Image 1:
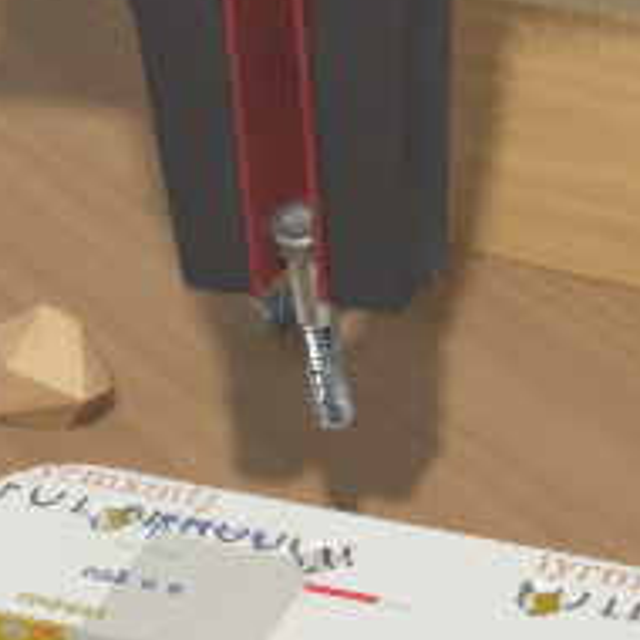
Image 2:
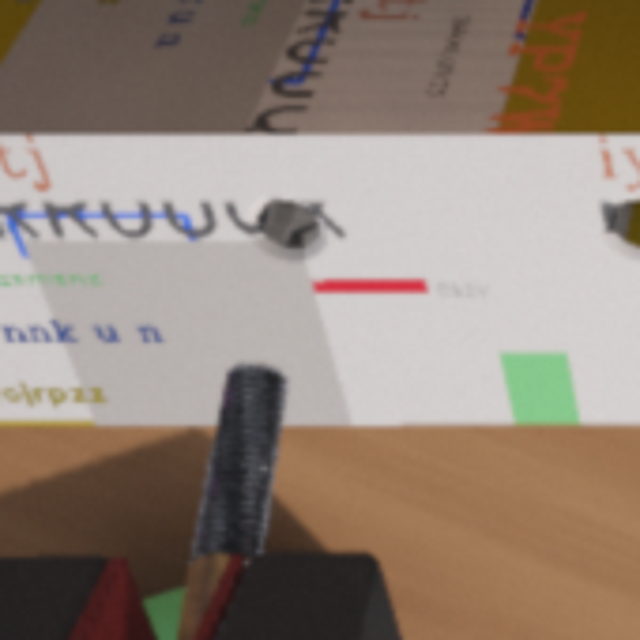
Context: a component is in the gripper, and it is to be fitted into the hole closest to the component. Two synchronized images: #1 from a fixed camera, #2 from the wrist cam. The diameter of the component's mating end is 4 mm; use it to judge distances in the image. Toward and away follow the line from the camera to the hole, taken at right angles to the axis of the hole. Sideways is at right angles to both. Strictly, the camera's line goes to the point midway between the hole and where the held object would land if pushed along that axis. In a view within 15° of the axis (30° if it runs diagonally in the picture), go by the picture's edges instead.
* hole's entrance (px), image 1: [318, 556]
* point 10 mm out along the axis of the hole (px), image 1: [310, 480]
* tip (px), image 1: [335, 414]
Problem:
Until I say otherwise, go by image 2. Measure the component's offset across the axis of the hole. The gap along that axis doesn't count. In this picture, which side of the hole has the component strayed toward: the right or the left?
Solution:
It has strayed toward the right.
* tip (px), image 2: [257, 378]
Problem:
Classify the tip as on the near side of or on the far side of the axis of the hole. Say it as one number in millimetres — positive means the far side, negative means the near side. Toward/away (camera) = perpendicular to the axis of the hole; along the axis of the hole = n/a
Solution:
-2.6
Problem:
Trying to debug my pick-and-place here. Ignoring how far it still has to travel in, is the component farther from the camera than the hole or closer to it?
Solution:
Closer
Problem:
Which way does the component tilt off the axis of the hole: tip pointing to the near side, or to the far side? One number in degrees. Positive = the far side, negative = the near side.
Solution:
-9.9
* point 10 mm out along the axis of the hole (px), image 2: [249, 317]
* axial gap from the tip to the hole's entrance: 18.0 mm
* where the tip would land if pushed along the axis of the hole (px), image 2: [323, 213]
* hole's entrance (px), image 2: [286, 229]
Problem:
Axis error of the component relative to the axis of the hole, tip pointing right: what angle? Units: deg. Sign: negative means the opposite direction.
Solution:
-8.9
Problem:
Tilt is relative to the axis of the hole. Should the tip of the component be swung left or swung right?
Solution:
It should be swung right.
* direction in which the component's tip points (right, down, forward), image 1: [0.05, 0.68, 0.73]
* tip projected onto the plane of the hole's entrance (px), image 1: [349, 553]
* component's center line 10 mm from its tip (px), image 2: [235, 508]
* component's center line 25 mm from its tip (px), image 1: [302, 236]
